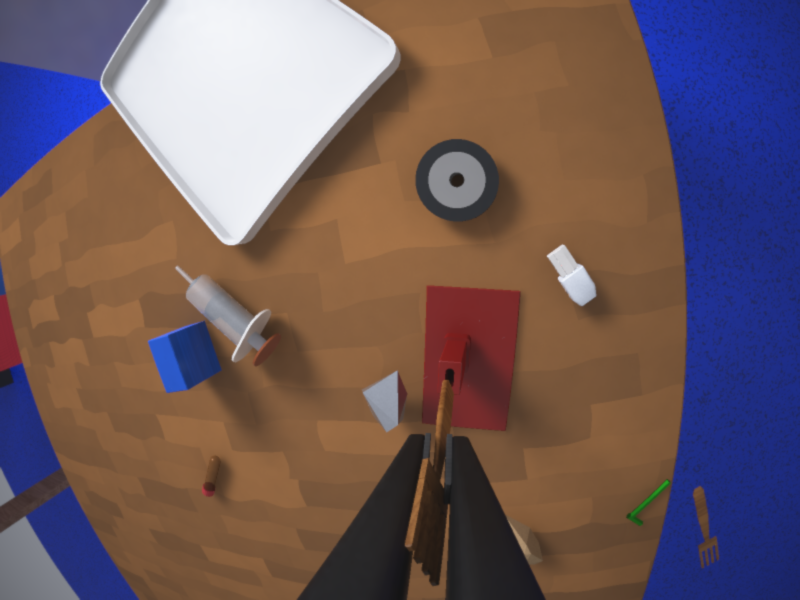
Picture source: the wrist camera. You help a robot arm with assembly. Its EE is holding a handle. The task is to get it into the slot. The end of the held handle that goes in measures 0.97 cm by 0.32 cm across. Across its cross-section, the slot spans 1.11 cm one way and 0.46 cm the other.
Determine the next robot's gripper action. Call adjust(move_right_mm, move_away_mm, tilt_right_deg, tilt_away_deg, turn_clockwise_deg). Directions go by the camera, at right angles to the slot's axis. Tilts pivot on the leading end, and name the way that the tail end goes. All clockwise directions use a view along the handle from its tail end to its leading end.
adjust(-0.5, 0.3, -4, -1, 25)

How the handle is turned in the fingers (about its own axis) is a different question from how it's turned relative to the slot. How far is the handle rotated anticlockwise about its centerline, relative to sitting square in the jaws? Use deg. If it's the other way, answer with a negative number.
25

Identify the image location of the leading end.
[448, 384]

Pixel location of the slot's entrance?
[449, 378]

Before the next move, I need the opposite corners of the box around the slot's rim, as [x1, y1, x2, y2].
[444, 368, 454, 388]

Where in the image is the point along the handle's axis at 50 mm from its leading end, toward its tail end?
[441, 440]

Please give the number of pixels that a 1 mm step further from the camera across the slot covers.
1.8

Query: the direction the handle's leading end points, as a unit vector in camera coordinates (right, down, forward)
[0.16, -0.23, 0.96]

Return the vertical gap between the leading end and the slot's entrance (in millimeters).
8.8 mm

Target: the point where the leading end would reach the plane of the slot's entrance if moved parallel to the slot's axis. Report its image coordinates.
[450, 378]
